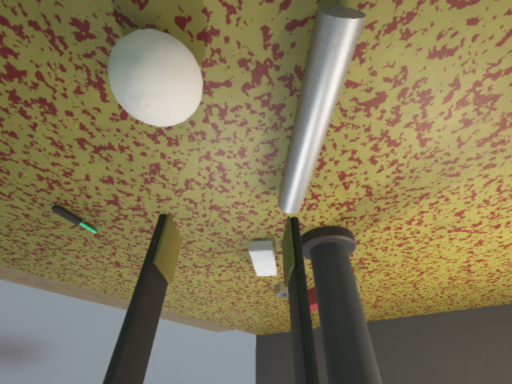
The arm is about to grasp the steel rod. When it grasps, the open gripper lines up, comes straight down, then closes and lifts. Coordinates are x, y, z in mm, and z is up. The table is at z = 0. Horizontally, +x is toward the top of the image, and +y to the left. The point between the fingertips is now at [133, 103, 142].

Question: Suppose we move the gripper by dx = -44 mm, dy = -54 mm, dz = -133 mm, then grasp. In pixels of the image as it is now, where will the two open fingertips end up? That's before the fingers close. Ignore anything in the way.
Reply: [275, 134] and [326, 135]

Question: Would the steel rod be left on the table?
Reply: No.

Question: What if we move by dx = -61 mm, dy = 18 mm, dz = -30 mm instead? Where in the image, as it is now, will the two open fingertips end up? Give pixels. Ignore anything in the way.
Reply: [182, 236] and [249, 238]

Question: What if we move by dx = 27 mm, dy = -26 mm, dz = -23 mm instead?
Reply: [233, 149] and [345, 152]
